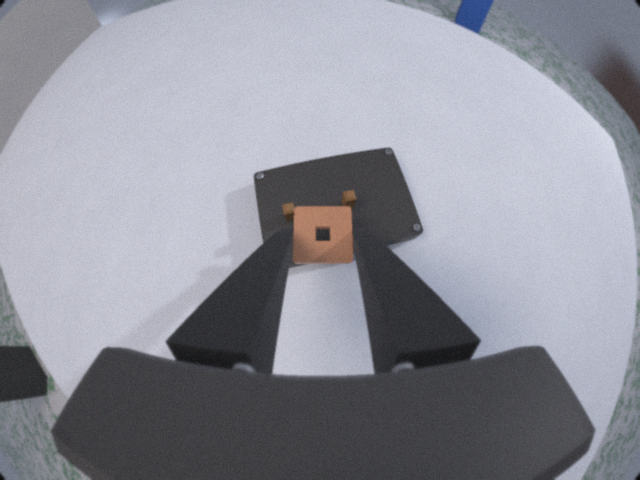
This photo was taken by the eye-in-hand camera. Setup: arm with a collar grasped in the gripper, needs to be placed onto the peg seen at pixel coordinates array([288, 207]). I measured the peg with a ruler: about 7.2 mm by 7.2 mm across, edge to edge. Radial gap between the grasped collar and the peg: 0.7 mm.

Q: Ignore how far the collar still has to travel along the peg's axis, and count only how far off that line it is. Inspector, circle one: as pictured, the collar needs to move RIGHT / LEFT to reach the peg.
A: Left
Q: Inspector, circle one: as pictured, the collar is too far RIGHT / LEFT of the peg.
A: Right
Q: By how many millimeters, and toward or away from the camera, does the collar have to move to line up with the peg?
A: 25.3 mm away from the camera.
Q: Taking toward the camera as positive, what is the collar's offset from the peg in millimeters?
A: 25.3 mm
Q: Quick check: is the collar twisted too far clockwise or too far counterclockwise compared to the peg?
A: clockwise
